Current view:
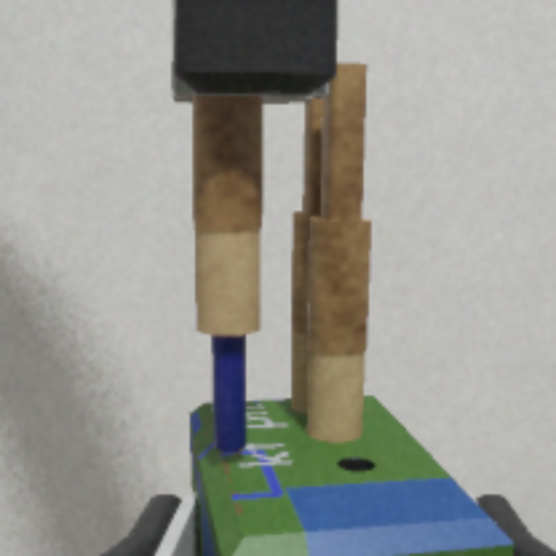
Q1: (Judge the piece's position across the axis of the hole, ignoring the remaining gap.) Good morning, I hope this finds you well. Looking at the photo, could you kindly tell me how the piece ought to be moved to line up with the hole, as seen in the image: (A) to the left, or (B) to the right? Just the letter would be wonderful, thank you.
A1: B
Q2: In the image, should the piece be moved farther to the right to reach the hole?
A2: Yes
